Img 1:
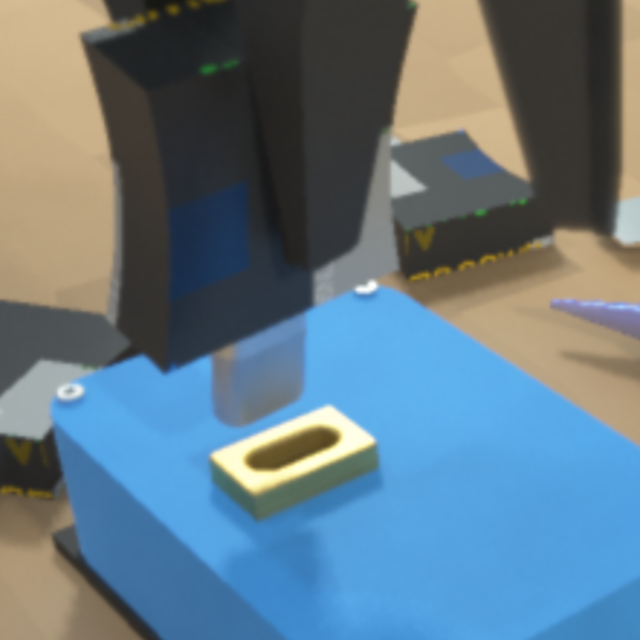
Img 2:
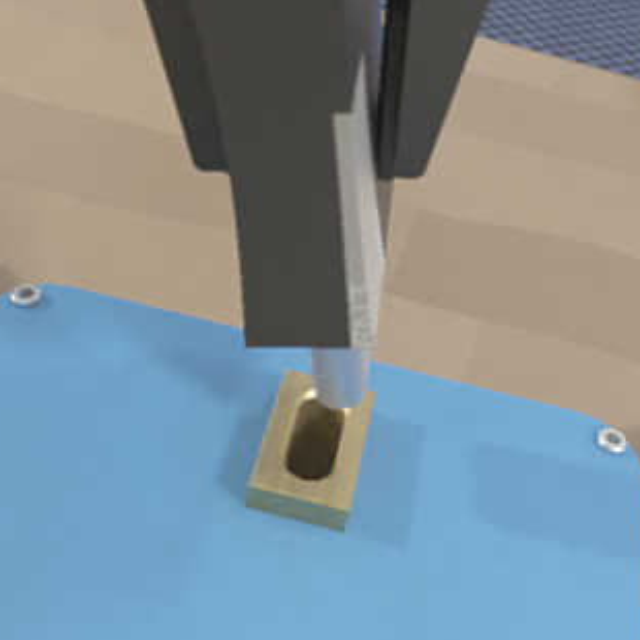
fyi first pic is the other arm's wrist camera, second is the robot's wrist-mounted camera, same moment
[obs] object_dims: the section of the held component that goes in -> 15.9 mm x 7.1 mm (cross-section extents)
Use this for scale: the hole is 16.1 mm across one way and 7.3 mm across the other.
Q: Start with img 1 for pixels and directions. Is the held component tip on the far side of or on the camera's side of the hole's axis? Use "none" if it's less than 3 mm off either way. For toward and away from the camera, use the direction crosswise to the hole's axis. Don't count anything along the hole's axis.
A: none
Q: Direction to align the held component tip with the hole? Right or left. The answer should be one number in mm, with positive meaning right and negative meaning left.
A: 4.4
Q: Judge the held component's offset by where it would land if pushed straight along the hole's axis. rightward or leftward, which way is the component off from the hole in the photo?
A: leftward
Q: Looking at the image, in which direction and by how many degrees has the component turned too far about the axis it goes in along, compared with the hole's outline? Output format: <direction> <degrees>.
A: counterclockwise 4
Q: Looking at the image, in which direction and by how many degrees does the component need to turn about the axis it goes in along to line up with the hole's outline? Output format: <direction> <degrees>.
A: clockwise 4
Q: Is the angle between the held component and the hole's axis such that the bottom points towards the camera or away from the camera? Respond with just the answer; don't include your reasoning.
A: away
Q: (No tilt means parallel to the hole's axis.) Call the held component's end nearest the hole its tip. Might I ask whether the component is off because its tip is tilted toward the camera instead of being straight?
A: No
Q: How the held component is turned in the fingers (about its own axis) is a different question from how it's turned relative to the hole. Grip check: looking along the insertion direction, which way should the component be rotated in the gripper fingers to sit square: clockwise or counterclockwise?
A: Counterclockwise
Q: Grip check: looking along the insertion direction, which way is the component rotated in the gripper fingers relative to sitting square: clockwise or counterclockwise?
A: Clockwise
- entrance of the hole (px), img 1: (293, 447)
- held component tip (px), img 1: (259, 401)
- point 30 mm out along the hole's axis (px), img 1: (273, 287)
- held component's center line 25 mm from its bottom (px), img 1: (258, 282)
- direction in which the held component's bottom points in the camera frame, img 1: [-0.20, 0.70, 0.69]
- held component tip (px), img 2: (343, 371)
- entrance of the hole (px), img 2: (316, 433)
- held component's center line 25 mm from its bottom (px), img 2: (328, 226)
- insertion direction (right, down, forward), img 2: [-0.15, 0.73, 0.67]
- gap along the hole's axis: 9.8 mm
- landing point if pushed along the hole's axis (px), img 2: (333, 416)
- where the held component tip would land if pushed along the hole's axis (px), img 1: (266, 452)
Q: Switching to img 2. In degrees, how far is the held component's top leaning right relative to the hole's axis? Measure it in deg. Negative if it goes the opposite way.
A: -14
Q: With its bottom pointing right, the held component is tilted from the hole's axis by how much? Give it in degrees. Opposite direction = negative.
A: 14
